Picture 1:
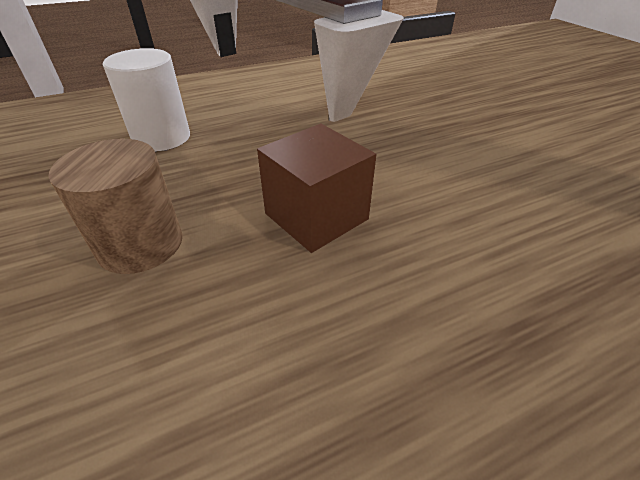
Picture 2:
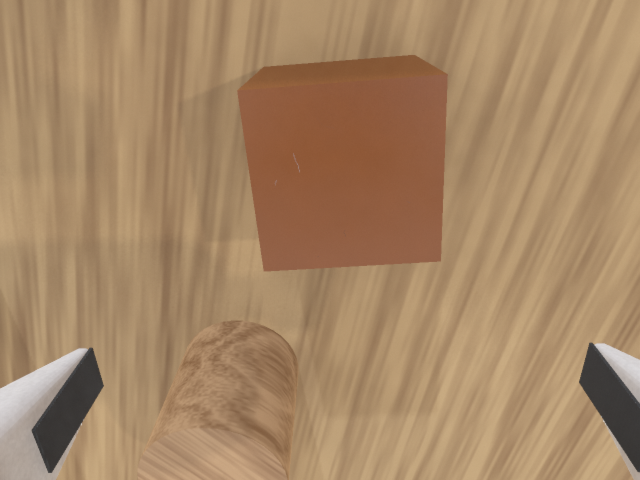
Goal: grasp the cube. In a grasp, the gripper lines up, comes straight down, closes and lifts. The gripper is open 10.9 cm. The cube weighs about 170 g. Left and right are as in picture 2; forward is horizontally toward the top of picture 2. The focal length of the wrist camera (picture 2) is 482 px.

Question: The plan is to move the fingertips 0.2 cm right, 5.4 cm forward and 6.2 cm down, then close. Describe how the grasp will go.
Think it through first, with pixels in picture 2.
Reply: Open fingertips: (158, 80) and (532, 70)
Their height above the table: 4.5 cm
Way in: clear.
The fingers overlap it by 1.2 cm from their tips.
Width at the pads: 5.6 cm
Once gripped, the pads press on it head-on.
Weight: about 170 g
Center of mass: (344, 155), 2.7 cm horizontally from the middle of where it's gripped
The pads can hold that.
Answer: It's held firmly, and lifts cleanly.
